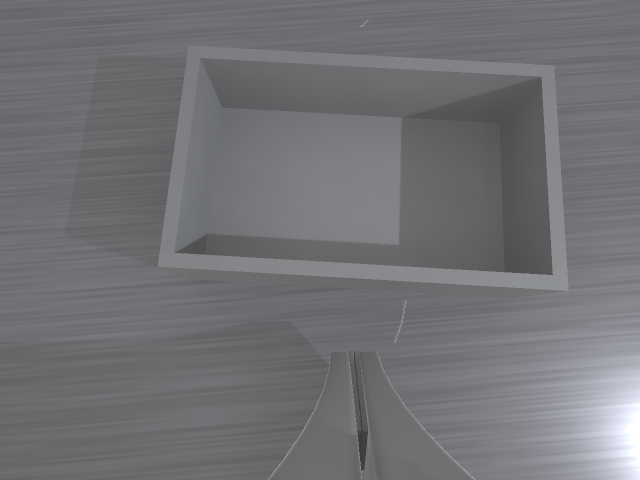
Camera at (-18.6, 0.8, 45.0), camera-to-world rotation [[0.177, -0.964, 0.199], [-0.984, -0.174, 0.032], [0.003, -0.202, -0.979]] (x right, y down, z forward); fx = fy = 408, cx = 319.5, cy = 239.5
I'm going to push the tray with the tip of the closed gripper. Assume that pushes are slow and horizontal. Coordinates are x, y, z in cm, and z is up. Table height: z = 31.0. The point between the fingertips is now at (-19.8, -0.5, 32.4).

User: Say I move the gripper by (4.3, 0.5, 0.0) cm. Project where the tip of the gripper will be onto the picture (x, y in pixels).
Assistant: (359, 229)

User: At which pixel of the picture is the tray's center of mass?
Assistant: (359, 184)

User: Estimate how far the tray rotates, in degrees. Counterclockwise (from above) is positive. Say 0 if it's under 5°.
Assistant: 0
